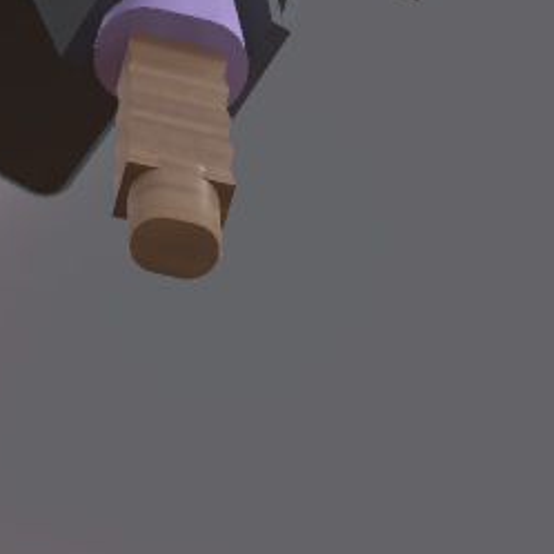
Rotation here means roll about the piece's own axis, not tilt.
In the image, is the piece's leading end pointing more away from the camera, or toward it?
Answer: Toward
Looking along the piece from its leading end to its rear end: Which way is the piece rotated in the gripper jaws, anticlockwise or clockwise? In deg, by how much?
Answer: 17° anticlockwise
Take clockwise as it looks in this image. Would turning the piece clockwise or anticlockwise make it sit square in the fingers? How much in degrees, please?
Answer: 17° clockwise
